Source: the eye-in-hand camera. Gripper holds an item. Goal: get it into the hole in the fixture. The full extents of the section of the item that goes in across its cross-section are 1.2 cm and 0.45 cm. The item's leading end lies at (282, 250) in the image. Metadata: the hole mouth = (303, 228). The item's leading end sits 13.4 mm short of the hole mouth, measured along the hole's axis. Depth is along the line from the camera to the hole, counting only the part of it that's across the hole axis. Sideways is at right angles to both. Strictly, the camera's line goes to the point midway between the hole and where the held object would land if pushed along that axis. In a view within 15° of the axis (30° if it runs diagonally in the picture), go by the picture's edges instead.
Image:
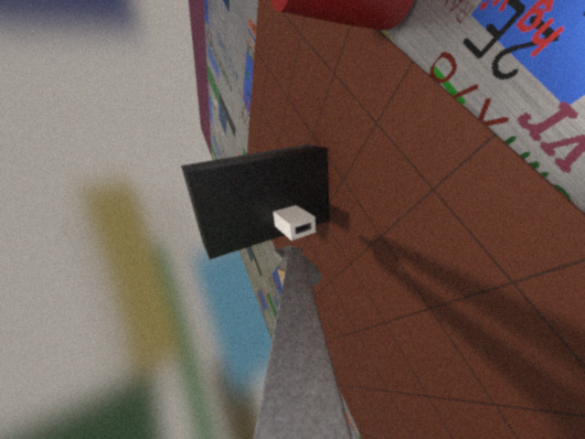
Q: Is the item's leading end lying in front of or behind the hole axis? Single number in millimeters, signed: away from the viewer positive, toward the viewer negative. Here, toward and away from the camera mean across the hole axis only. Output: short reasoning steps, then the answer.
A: Leading end at (282, 250), hole at (303, 228)
Gap along the axis ≈ 13.4 mm
Pushed straight in, it lands at (274, 241)
Its miss has a component of 13.4 px toward the viewer
Scale that way ≈ 1.15 px/mm
Offset = 13.4 / 1.15 = 11.7 mm
Answer: -11.7

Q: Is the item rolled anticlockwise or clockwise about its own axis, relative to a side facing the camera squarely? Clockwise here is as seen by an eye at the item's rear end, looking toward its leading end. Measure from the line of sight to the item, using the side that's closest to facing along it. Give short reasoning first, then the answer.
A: Across its leading end, its midline runs from (274, 252) to (291, 247)
Square to the camera, that would run from (276, 256) to (289, 243)
So it's rolled about 35° clockwise
Answer: Clockwise

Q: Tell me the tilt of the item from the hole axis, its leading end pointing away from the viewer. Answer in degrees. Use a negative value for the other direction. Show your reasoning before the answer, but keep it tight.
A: Leading end at (282, 250)
30 mm back along its center line: (306, 274)
If it were straight, that would be at (306, 274)
The difference has a component of 0.0 px toward the viewer
At about 1.33 px/mm, that's 0.0 / 1.33 = 0.0 mm
Its rear end leans asin(0.0 / 30) = 0° that way
Answer: 0
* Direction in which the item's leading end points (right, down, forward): [-0.46, -0.33, 0.82]
